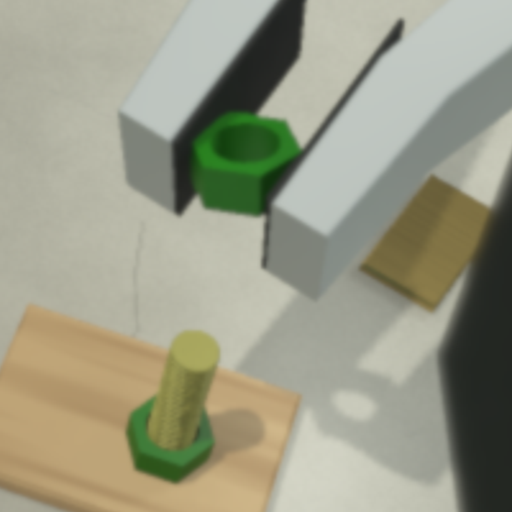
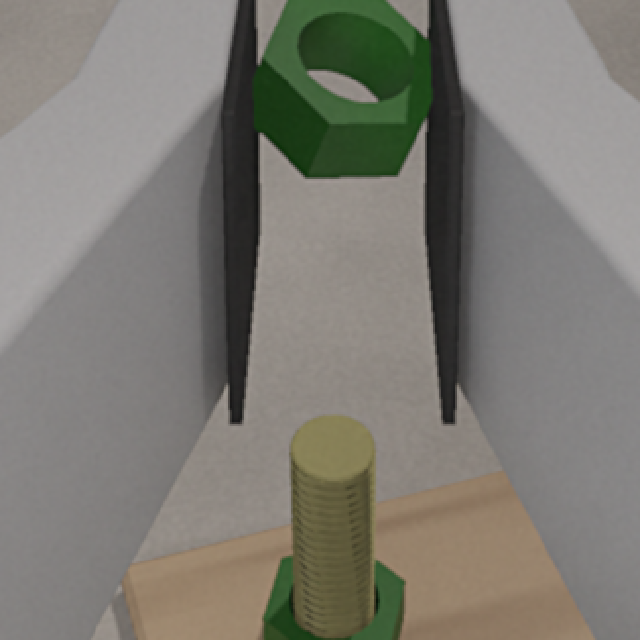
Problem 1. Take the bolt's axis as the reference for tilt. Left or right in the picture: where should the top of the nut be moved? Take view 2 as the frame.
Left

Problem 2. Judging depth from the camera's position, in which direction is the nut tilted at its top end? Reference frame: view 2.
Toward the camera's position

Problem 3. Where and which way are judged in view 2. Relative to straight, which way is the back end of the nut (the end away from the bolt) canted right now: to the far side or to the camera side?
Camera side

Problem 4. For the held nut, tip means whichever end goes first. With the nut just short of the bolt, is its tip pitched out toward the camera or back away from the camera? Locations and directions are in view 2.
Back away from the camera
